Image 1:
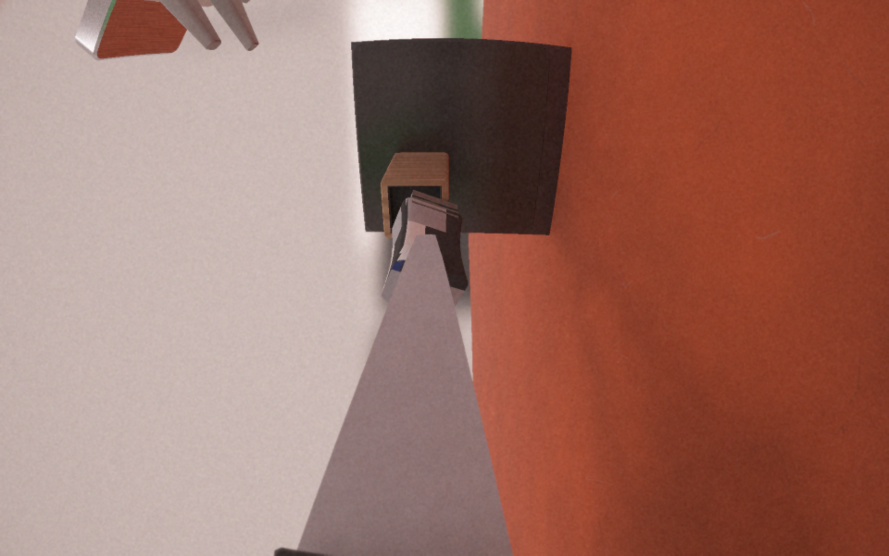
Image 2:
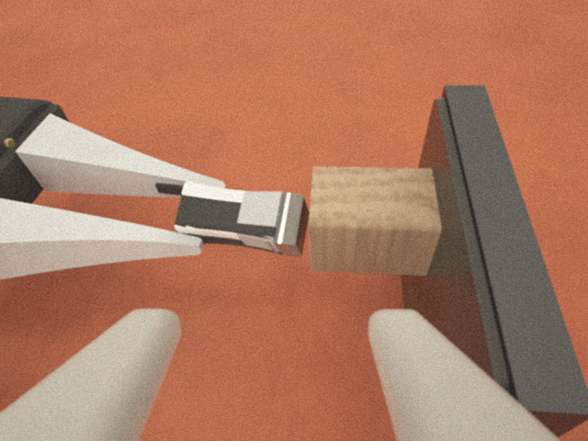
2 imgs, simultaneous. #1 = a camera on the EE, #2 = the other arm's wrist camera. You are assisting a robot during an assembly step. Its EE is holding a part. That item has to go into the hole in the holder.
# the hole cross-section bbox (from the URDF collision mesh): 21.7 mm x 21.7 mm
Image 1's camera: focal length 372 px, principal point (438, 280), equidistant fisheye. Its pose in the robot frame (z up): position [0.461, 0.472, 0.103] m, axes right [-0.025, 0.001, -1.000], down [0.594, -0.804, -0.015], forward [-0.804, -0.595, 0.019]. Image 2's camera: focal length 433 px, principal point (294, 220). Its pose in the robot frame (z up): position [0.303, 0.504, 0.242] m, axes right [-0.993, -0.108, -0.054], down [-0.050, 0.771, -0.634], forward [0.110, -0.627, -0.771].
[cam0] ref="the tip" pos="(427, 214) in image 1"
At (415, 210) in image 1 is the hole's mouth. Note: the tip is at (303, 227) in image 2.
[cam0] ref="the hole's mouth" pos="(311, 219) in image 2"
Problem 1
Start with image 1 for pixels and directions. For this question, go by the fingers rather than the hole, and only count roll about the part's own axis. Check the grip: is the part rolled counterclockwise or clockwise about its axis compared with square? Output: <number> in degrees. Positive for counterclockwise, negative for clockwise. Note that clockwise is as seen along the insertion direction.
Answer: -22

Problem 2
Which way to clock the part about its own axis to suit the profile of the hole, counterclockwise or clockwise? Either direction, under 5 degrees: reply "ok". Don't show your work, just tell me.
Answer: counterclockwise

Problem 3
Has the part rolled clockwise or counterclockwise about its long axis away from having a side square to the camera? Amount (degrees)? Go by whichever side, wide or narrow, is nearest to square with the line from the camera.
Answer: 19 degrees clockwise

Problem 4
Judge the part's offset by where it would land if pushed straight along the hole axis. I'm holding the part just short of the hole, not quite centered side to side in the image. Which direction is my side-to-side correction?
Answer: Leftward.

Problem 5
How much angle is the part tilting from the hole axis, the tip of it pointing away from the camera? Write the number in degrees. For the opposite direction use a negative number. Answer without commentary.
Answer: -7

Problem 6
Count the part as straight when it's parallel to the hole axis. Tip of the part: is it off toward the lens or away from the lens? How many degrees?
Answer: Toward the lens, 7°
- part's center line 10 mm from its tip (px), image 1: (426, 227)
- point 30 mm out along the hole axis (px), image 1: (408, 243)
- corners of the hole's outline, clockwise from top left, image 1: (389, 187), (439, 187), (439, 232), (392, 232)
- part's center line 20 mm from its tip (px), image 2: (253, 221)
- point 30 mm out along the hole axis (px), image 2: (233, 216)
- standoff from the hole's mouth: 3.6 mm
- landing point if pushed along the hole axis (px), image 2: (312, 227)
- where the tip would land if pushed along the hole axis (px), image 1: (427, 211)

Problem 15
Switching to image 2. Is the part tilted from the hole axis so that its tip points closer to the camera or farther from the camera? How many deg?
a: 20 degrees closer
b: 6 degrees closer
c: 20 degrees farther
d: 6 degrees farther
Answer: b
